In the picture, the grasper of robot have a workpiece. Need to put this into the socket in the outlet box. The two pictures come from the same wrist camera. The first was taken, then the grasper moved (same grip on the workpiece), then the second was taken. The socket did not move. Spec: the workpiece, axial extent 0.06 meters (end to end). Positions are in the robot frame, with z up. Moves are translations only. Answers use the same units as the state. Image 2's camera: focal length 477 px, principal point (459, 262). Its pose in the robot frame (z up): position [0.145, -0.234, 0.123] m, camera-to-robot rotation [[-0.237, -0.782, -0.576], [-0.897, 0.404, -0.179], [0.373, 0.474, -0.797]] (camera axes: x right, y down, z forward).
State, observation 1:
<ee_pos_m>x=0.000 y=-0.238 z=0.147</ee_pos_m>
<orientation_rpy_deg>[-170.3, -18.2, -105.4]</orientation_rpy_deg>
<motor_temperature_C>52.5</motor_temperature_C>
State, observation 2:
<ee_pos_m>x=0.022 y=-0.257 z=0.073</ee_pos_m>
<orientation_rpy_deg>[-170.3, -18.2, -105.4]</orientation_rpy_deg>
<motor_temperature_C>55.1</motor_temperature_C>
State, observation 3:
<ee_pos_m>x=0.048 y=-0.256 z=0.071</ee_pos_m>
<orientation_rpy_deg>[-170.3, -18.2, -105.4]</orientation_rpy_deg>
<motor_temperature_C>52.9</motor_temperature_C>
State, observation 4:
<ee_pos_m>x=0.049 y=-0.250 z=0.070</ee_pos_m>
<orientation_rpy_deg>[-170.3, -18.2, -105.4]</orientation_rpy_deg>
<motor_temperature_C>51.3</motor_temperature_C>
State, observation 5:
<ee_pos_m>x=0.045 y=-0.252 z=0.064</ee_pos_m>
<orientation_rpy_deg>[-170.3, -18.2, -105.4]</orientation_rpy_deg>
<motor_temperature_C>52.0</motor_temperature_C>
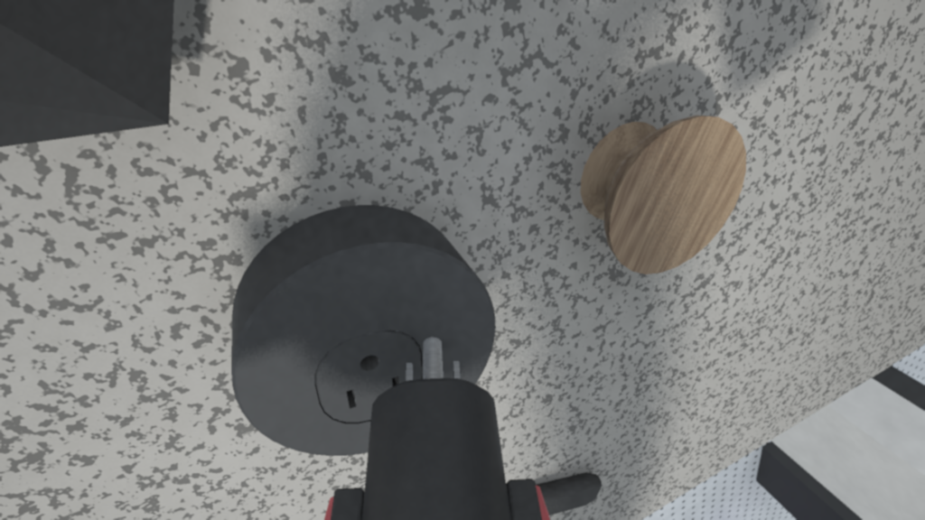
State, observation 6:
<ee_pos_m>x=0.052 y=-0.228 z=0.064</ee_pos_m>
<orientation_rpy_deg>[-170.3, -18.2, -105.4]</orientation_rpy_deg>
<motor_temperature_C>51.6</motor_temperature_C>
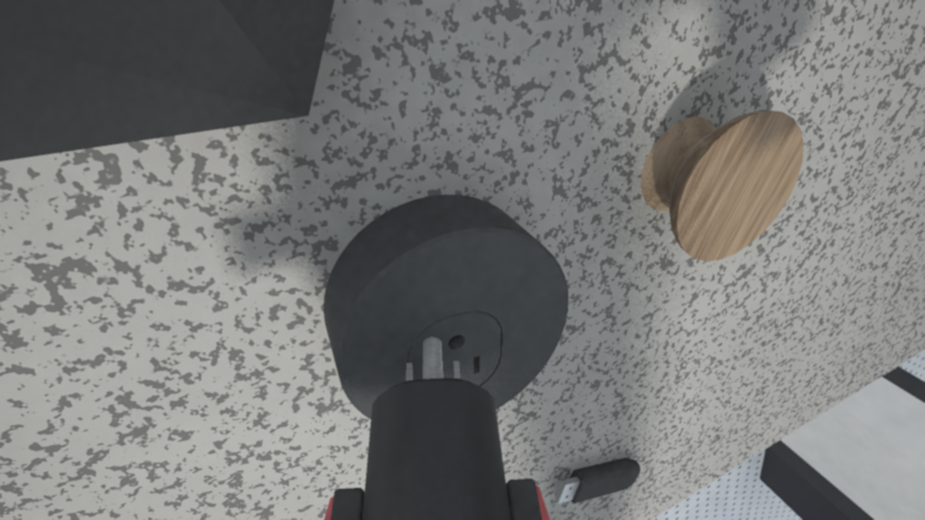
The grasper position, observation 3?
x=0.048 y=-0.256 z=0.071
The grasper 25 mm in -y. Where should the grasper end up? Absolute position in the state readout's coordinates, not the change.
x=0.052 y=-0.253 z=0.064
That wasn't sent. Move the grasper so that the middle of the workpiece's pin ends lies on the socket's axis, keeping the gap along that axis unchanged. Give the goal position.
x=0.042 y=-0.235 z=0.064
